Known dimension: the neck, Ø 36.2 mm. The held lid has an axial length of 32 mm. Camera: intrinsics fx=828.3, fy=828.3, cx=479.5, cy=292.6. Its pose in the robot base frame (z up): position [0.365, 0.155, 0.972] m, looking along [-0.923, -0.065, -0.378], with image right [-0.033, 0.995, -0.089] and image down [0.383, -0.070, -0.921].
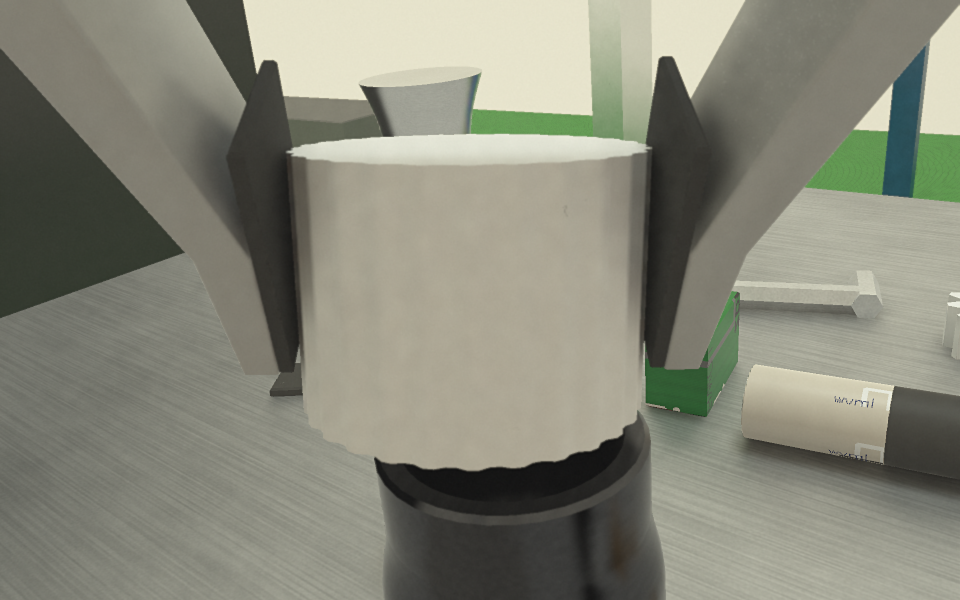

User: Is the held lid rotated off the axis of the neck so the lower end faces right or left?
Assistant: left
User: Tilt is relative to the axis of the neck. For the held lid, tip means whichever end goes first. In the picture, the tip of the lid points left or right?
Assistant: left
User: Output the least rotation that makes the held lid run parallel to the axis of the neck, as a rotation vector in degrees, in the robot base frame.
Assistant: [4, 8, 0]
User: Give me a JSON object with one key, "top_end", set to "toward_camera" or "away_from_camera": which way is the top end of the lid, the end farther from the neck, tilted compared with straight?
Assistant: {"top_end": "away_from_camera"}
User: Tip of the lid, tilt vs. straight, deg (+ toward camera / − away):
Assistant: 7°
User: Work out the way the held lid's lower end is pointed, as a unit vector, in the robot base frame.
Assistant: [0.13, -0.07, -0.99]
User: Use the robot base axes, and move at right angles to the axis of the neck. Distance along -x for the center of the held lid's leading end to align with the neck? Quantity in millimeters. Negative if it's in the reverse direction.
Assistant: 0
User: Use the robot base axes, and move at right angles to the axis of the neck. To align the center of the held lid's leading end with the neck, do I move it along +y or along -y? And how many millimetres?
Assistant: +y, 4 mm
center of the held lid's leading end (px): (472, 394)
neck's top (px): (510, 432)
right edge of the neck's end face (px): (641, 419)
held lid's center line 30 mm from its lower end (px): (469, 159)
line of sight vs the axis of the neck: 58°
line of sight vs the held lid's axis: 68°
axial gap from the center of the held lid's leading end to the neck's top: 6 mm
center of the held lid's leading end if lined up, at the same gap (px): (506, 392)
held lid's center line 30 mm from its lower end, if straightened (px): (448, 166)
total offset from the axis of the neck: 4 mm
